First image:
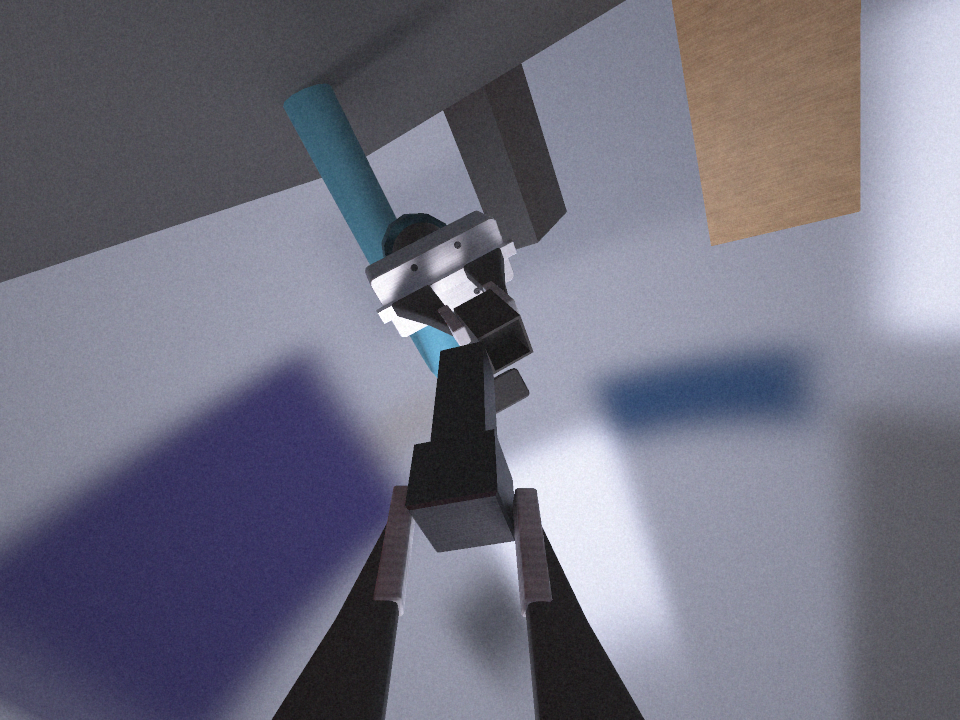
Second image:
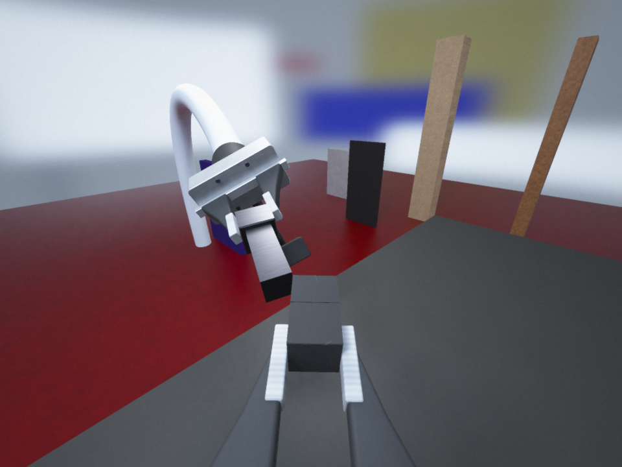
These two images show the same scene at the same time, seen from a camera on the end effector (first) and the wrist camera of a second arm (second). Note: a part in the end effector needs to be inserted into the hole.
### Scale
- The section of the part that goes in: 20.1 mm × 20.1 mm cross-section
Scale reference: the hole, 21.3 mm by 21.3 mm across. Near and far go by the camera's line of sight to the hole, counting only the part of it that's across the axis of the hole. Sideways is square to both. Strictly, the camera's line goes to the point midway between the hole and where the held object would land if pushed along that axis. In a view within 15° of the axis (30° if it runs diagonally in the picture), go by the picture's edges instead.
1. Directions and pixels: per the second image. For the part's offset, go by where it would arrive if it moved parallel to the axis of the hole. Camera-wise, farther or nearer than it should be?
Farther
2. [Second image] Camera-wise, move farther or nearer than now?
Nearer
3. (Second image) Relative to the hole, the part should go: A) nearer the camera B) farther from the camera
A
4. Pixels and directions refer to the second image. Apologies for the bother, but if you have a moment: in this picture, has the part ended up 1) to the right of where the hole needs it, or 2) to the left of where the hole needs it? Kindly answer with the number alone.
2
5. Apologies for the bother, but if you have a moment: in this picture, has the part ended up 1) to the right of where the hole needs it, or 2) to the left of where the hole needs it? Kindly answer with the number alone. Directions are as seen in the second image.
2
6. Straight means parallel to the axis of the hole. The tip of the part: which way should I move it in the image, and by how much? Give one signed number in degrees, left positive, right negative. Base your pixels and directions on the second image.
21.1°
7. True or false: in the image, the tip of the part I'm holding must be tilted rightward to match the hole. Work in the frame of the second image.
False
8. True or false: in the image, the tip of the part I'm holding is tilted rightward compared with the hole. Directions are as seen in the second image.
True
